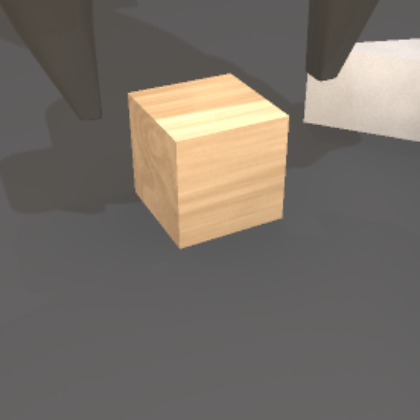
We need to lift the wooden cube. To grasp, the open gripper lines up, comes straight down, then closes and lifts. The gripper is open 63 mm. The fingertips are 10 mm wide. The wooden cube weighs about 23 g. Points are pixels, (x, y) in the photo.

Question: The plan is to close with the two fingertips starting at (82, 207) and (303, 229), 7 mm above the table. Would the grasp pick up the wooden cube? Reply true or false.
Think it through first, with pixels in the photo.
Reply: Way in: clear.
The fingers overlap it by 27 mm from their tips.
They meet a corner or a slope.
That's too steep for friction to hold.
Answer: false
